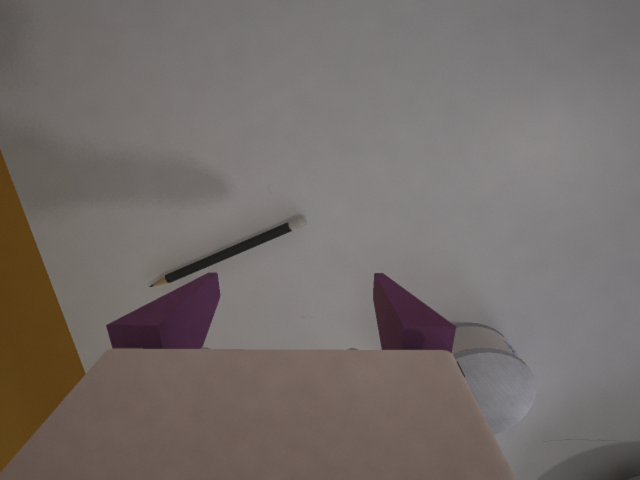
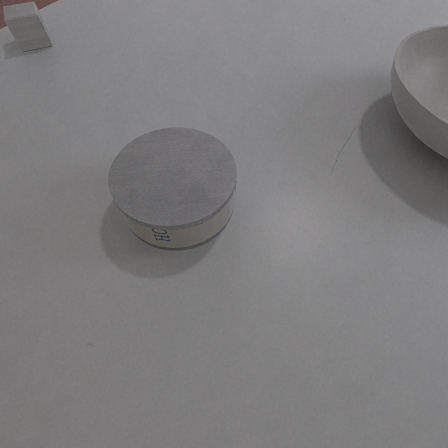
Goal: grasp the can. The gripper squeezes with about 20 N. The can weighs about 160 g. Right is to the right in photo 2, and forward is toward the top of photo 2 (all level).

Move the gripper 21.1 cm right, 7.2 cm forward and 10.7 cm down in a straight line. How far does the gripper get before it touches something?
About 18.3 cm
